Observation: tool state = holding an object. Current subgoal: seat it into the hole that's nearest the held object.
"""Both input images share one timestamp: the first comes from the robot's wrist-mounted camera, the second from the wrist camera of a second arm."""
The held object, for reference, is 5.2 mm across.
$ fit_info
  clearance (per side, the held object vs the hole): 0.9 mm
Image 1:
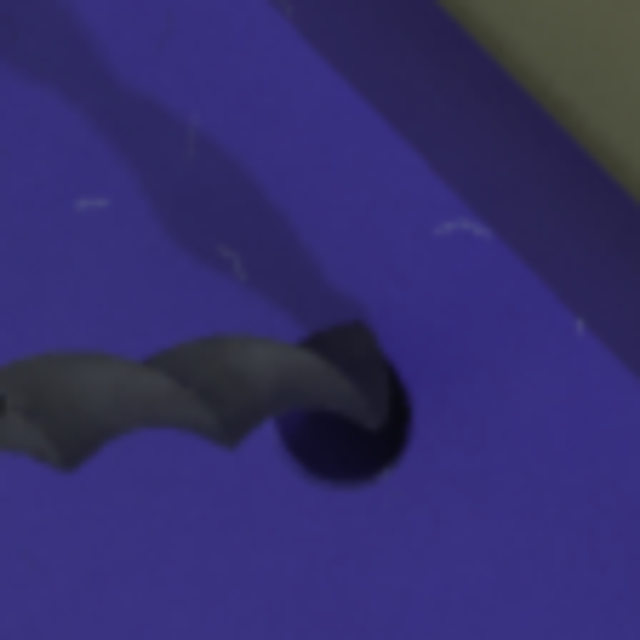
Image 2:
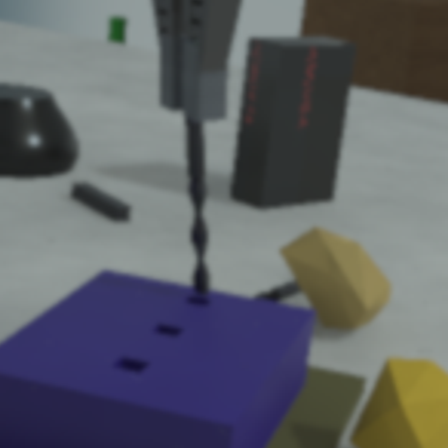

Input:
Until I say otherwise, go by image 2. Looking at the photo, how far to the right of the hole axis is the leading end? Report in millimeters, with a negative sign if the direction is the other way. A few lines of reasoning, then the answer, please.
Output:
Leading end at [201, 293], hole at [198, 300]
Gap along the axis ≈ 1.4 mm
Pushed straight in, it lands at [201, 297]
Its miss has a component of 2.6 px right
Scale that way ≈ 3.56 px/mm
Offset = 2.6 / 3.56 = 0.7 mm
So: 0.7
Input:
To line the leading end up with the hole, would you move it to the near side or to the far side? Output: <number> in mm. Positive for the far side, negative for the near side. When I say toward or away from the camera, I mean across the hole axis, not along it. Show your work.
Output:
Image 2: leading end at [201, 293], hole at [198, 300]
Image 1: leading end at [366, 375], hole at [338, 412]
Let g be the gap along the axis, d the offset away from image 2's camera, and s the offset to the right in image 2
s ≈ 0.7 mm
In image 2 it looks 2.2 mm out along the axis: 0.95 g + 0.32 d = 2.2
In image 1 it looks -1.8 mm out along the axis: 0.38 g - 0.68 d - 0.63 s = -1.8
Solving: g = 1.4 mm, d = 2.8 mm
So: -2.8
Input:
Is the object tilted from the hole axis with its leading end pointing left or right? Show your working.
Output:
Leading end at [201, 293]
30 mm back along its center line: [197, 190]
If it were straight, that would be at [213, 189]
The difference has a component of 15.9 px left
At about 3.67 px/mm, that's 15.9 / 3.67 = 4.3 mm
Its tail end leans asin(4.3 / 30) = 8° that way, so its leading end points right
So: Right
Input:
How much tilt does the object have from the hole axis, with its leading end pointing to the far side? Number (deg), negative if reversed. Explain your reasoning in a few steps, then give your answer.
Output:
If it were straight, the object would be seen about 72° from end-on
It's seen about 69° from end-on
Its tail end leans 72 - 69 = 3° to the near side, so its leading end points to the far side
So: 3
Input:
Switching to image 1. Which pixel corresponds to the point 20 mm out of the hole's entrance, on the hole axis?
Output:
[171, 460]
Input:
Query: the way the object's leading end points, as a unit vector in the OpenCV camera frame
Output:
[0.64, 0.02, 0.77]
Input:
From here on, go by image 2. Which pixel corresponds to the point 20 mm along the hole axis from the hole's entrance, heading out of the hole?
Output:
[205, 231]
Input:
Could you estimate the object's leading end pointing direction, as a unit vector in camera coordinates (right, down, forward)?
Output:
[0.06, 0.92, 0.38]
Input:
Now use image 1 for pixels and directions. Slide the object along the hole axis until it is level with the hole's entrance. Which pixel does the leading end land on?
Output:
[377, 372]
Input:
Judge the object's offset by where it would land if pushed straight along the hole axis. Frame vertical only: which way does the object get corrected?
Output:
Toward the bottom
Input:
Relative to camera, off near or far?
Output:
Near
